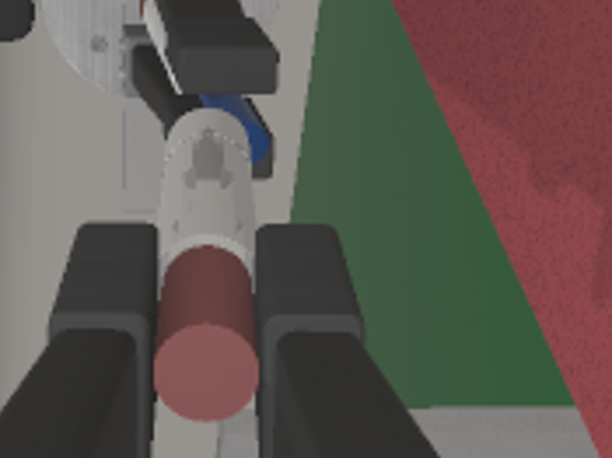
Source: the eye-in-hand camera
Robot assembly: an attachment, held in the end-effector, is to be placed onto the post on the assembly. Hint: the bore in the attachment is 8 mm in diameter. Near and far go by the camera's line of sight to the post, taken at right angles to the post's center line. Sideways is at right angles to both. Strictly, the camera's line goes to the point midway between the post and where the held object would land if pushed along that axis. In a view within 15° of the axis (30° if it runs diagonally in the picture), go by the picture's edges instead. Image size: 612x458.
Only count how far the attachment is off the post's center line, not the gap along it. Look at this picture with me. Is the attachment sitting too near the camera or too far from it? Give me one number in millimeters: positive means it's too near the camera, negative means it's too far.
+5.2 mm
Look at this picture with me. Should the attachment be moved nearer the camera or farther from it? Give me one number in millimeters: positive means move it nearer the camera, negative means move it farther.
-5.2 mm
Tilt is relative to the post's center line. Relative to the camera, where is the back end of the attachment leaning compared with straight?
Toward the camera
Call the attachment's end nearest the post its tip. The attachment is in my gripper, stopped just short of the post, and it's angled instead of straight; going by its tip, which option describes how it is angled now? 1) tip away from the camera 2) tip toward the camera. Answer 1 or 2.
1
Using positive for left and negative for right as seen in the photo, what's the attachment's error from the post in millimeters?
+6.3 mm
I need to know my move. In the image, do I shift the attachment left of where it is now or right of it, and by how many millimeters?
Right of it, 6.3 mm
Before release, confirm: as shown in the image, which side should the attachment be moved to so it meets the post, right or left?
Right
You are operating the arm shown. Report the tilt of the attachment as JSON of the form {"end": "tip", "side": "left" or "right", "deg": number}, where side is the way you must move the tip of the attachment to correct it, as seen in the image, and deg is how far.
{"end": "tip", "side": "left", "deg": 6}
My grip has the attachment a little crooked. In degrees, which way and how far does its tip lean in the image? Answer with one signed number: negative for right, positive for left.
-6°
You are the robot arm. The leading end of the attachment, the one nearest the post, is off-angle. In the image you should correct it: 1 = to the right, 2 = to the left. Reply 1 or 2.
2
